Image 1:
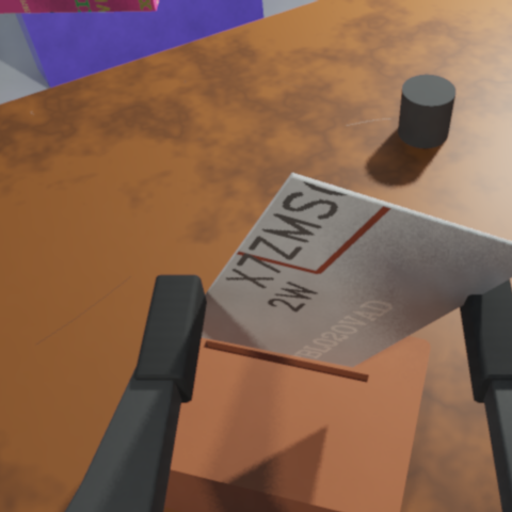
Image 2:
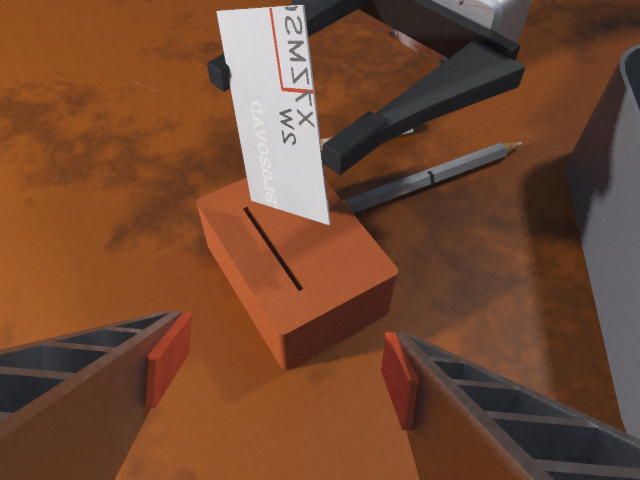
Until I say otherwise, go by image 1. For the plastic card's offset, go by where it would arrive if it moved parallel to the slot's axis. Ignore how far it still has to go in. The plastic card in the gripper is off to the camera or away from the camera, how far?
To the camera, 9 mm.

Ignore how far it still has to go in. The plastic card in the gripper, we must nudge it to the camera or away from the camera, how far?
Away from the camera, 9 mm.

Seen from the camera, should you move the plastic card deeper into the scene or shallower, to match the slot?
Deeper

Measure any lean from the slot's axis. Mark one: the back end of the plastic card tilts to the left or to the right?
right

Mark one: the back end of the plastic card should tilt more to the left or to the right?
left

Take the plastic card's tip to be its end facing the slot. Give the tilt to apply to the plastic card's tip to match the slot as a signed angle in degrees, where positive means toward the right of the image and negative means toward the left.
+22°

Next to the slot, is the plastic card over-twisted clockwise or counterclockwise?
counterclockwise

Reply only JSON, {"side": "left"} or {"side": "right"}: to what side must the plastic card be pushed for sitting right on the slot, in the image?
{"side": "right"}

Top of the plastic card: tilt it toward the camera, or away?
Away

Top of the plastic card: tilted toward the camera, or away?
Toward
